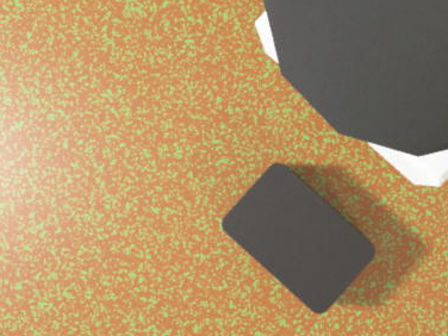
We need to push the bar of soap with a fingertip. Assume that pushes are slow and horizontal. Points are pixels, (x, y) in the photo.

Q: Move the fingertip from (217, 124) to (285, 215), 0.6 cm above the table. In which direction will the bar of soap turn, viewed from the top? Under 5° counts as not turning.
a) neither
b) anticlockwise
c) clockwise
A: a
